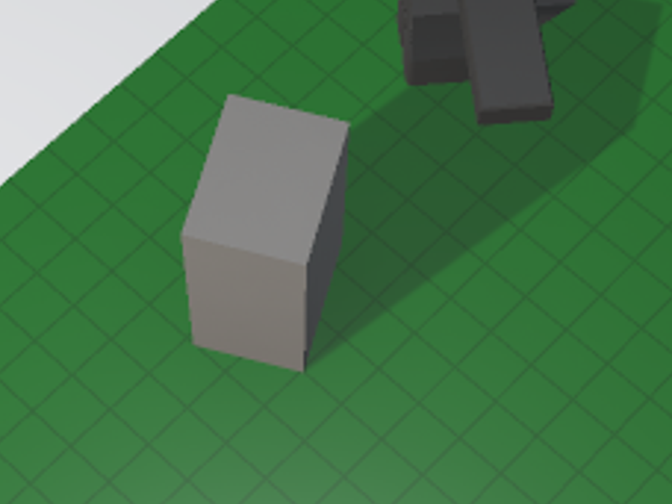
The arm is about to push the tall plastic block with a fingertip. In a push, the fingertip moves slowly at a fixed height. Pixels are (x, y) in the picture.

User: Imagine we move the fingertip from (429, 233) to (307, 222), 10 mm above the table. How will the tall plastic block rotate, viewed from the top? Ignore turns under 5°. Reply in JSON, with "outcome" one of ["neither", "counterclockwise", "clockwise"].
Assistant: {"outcome": "counterclockwise"}
